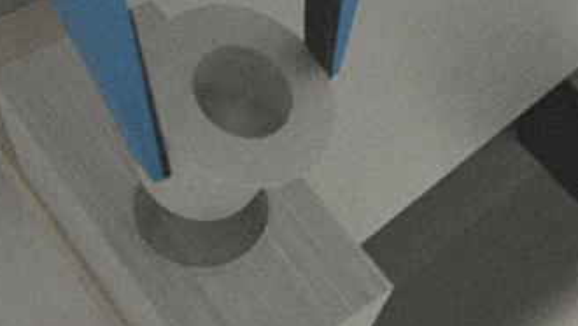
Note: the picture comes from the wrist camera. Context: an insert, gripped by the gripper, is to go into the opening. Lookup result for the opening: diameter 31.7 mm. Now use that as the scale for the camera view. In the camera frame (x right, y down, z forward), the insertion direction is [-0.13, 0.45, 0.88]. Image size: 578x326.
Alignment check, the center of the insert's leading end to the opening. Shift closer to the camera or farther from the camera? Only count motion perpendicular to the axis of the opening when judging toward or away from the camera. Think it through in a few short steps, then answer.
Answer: Leading end at [199, 161], opening at [201, 206]
Gap along the axis ≈ 11.1 mm
Pushed straight in, it lands at [199, 186]
Its miss has a component of 19.5 px farther from the camera
Scale that way ≈ 3.69 px/mm
Offset = 19.5 / 3.69 = 5.3 mm
So: Closer

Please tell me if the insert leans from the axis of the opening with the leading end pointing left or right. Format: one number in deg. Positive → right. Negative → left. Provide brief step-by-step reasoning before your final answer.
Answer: Leading end at [199, 161]
30 mm back along its center line: [241, 94]
If it were straight, that would be at [199, 76]
The difference has a component of 41.7 px right
At about 5.28 px/mm, that's 41.7 / 5.28 = 7.9 mm
Its back end leans asin(7.9 / 30) = 15° that way, so its leading end points left
So: -15

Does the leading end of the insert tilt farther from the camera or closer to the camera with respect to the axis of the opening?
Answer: Farther
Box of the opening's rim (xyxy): [132, 149, 268, 267]
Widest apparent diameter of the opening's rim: 136 px
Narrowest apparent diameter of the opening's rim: 118 px
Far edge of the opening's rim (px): [202, 149]
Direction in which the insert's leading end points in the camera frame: [-0.39, 0.35, 0.85]
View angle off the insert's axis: 30°
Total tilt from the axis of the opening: 16°
